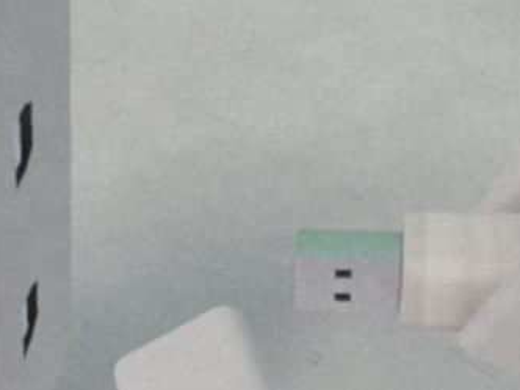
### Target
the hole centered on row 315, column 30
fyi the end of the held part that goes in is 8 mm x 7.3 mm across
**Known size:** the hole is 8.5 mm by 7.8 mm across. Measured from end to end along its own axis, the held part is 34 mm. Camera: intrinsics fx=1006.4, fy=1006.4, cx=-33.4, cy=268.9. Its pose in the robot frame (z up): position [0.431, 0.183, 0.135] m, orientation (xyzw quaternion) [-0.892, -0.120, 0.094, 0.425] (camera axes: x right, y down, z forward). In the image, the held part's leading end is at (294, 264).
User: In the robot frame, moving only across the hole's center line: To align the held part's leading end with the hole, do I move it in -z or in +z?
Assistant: -z

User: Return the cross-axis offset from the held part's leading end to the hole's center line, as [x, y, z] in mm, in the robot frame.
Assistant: [0.0, -7.5, -8.0]

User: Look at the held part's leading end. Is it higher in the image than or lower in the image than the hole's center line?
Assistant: higher

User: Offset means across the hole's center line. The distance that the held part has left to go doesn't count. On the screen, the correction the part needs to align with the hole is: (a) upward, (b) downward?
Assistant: (b) downward

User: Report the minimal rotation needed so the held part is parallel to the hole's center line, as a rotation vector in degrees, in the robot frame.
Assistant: [0, 8, 1]

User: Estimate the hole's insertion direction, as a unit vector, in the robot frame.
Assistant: [-1.00, 0.00, 0.00]

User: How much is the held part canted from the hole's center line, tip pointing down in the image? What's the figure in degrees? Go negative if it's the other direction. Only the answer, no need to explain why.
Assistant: 5

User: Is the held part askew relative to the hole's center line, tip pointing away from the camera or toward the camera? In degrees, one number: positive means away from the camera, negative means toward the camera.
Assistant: 6

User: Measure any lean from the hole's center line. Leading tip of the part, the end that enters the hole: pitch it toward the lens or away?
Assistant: Toward the lens

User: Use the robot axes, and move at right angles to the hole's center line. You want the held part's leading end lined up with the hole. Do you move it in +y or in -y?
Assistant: -y
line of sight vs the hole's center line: 78°
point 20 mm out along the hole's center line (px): (186, 339)
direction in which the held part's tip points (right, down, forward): [-0.93, -0.04, 0.37]

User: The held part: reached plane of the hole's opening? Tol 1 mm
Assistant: no
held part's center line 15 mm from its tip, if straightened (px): (426, 281)
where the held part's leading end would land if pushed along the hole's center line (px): (42, 232)
